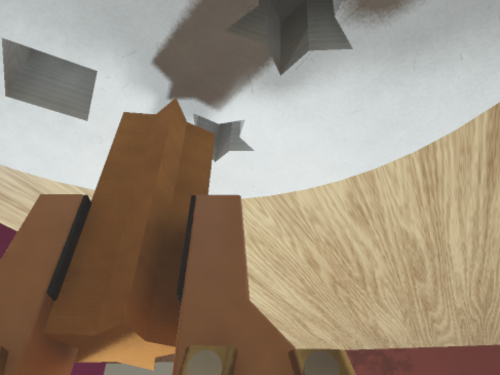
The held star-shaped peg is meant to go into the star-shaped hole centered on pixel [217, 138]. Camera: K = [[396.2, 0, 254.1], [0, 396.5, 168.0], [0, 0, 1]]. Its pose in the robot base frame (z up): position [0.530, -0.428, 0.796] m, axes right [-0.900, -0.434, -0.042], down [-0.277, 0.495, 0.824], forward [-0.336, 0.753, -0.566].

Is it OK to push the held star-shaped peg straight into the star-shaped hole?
Not yet. Swing the held star-shaped peg's back end 8 degrees away from the viewer, pivoting on its leading end. Turn it 26 degrees clockwise, as seen from its back end. Shift the held star-shaped peg 13 mm to the right and 11 mm away from the viewer. Then guide it straight in.

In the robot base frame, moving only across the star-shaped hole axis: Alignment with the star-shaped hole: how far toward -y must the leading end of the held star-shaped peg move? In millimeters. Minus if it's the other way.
-8

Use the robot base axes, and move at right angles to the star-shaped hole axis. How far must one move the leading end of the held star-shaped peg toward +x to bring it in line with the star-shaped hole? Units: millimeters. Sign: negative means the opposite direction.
-15

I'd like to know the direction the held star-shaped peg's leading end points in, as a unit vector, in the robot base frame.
[-0.03, 0.14, -0.99]

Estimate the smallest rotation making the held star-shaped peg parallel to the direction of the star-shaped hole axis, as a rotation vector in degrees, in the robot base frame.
[-8, -2, 0]

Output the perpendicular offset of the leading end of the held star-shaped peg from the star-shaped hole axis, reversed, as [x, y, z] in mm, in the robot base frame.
[-15.3, 7.7, 0.0]
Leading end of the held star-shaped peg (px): (168, 133)
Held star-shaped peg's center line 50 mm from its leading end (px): (121, 335)
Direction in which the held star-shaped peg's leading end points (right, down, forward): [0.01, -0.74, 0.68]
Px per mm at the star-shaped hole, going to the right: 3.4
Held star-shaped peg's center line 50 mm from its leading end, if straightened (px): (122, 346)
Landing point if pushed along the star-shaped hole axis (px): (174, 105)
